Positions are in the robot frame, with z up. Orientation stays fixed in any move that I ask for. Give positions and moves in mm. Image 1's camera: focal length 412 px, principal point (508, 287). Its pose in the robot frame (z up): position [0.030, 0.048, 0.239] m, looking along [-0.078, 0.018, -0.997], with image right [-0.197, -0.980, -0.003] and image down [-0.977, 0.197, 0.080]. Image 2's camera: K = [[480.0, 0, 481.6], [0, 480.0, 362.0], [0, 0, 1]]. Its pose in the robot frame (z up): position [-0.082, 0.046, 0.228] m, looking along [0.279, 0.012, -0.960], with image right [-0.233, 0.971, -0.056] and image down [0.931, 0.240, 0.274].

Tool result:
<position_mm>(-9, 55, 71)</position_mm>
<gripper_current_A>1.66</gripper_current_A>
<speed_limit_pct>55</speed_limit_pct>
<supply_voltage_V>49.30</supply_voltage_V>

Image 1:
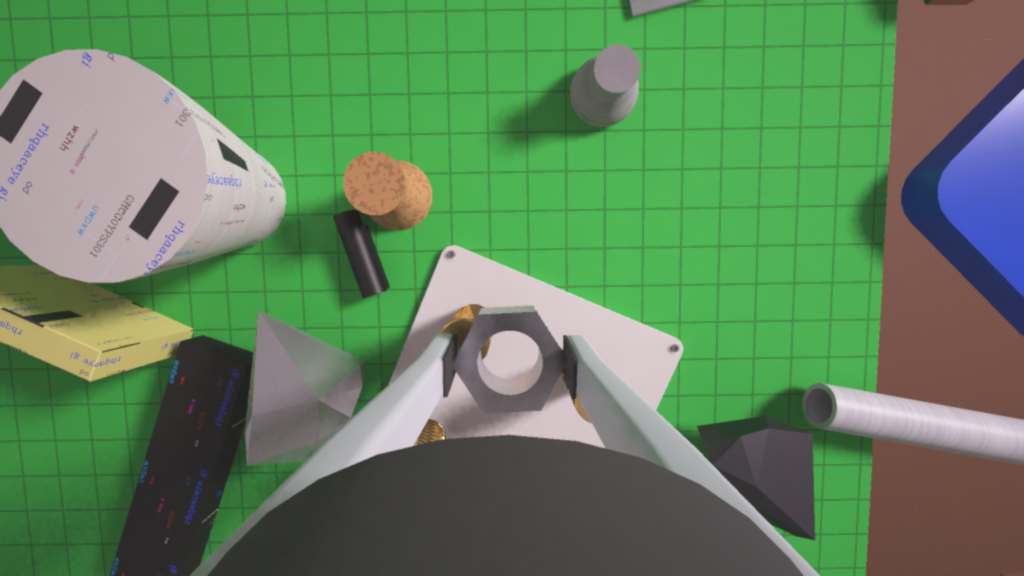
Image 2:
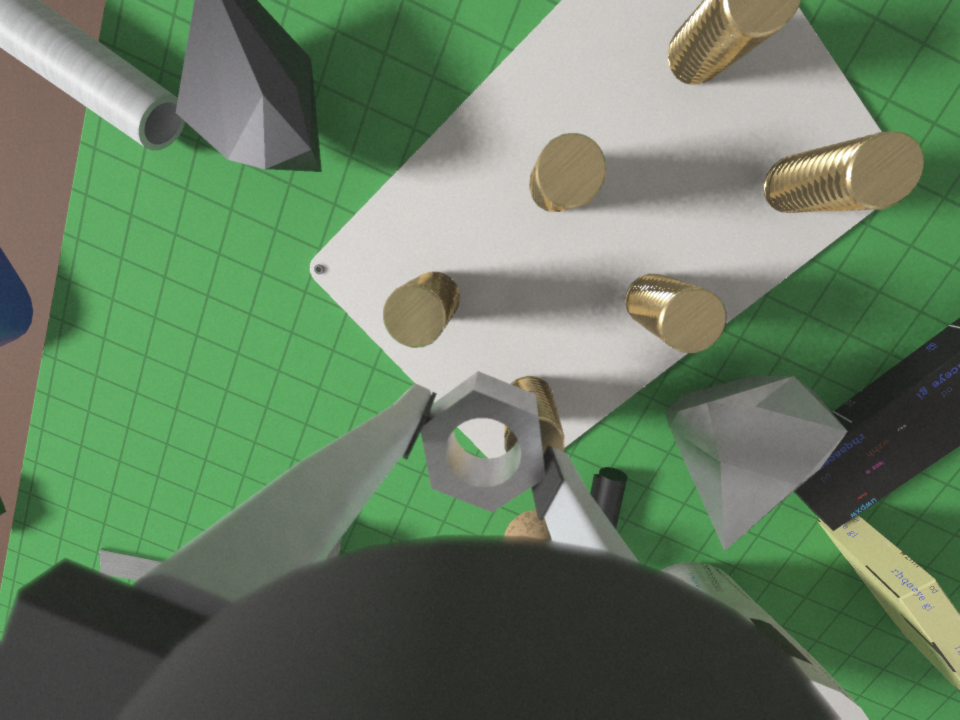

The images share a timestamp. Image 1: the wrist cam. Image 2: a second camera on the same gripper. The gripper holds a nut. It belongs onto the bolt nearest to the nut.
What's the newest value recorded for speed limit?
55%
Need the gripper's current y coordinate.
55
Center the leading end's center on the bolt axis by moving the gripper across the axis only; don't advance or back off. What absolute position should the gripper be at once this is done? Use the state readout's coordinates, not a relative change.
(-4, 75, 71)
